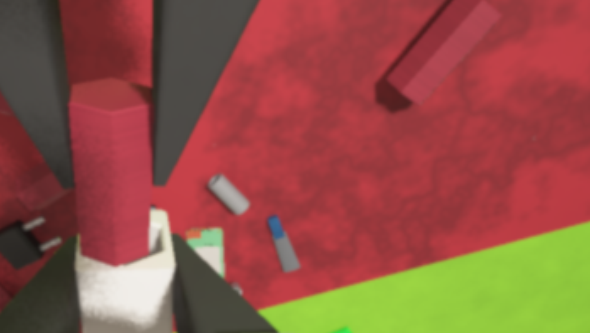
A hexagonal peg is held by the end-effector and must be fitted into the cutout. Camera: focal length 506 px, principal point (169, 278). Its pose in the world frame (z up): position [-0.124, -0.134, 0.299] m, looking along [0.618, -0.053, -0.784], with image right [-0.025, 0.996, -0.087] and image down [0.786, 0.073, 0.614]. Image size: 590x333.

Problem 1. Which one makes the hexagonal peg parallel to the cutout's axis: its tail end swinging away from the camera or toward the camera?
away
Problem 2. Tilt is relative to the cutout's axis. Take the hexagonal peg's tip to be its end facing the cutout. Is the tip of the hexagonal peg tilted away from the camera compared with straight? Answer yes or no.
yes
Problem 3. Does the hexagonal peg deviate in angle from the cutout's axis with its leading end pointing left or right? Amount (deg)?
left, 1°
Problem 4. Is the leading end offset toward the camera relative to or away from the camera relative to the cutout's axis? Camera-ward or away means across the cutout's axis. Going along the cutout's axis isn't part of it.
toward
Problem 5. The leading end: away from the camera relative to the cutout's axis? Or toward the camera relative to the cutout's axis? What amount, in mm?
toward, 4.4 mm
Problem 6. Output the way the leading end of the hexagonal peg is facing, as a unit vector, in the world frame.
[1.00, -0.03, -0.04]
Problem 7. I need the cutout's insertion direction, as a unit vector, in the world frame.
[1.00, 0.00, 0.00]
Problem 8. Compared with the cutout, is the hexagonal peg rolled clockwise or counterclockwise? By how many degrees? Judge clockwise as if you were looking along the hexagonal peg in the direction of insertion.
0°
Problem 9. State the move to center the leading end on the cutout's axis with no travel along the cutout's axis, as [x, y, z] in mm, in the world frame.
[0.0, 2.4, -4.9]
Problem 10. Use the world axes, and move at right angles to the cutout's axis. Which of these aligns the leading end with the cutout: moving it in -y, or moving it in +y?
+y
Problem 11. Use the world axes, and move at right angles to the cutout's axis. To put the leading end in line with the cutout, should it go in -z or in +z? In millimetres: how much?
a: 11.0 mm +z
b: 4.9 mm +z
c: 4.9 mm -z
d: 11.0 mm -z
c
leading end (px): (114, 244)
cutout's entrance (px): (124, 238)
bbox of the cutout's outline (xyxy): [85, 217, 163, 262]
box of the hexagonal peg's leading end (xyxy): [82, 225, 147, 266]
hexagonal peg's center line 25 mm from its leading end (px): (113, 178)
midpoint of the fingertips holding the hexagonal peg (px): (114, 172)
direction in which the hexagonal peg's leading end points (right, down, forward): [-0.05, 0.76, 0.65]
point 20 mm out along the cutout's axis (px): (122, 186)
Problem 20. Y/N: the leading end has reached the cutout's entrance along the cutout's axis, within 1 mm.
yes
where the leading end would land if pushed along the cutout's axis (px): (115, 246)
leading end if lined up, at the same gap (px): (124, 236)
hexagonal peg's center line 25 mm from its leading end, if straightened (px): (111, 176)
